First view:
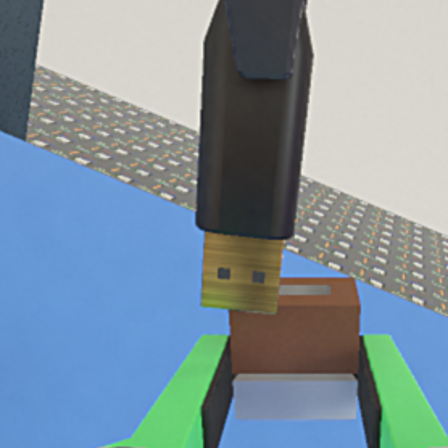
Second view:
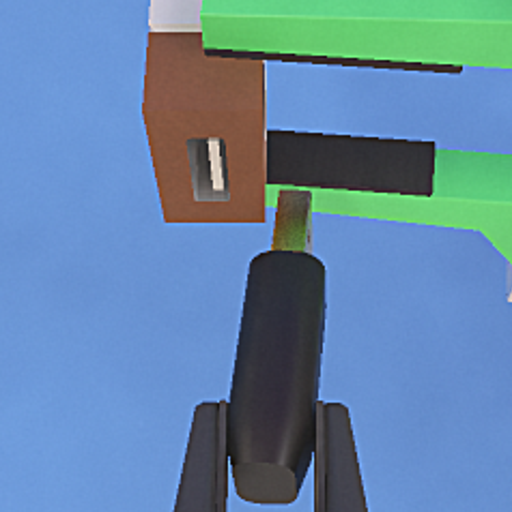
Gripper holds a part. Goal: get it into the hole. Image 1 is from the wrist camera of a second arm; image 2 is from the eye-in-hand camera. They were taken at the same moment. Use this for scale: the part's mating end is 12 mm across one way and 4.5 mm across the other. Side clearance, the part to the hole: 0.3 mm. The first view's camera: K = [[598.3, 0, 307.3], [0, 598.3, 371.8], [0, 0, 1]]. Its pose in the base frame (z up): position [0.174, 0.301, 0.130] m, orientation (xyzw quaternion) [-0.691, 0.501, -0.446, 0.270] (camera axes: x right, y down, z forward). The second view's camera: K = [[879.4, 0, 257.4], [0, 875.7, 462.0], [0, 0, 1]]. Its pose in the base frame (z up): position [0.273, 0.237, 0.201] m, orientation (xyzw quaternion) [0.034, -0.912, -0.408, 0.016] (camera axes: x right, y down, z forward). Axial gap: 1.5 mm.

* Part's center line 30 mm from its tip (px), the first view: (255, 103)
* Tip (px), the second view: (296, 220)
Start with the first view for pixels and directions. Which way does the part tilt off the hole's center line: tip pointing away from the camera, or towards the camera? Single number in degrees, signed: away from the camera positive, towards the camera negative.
-5
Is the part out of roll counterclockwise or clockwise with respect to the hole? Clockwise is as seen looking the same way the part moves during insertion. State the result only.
Counterclockwise
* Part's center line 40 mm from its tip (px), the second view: (267, 463)
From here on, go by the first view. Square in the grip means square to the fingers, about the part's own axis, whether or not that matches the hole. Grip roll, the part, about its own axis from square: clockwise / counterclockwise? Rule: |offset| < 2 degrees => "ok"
Counterclockwise
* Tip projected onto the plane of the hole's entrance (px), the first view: (239, 315)
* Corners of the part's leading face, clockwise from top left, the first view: (202, 299), (276, 306), (276, 314), (199, 307)
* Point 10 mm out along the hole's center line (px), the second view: (206, 232)
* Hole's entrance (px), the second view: (209, 171)
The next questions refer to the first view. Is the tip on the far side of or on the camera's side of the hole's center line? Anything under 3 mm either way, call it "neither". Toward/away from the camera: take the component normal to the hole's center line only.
Camera's side
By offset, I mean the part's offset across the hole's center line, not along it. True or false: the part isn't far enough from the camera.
True
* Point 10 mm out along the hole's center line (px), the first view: (294, 234)
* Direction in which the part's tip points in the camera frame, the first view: [-0.12, 0.92, 0.38]
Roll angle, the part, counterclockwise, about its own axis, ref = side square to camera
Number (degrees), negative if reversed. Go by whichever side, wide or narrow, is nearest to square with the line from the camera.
-1
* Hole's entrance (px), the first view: (295, 290)
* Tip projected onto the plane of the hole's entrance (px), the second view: (296, 211)
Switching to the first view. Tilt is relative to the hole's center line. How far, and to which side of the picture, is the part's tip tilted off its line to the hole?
7° to the left
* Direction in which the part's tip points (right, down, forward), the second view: [0.11, -0.88, 0.47]
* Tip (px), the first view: (239, 307)
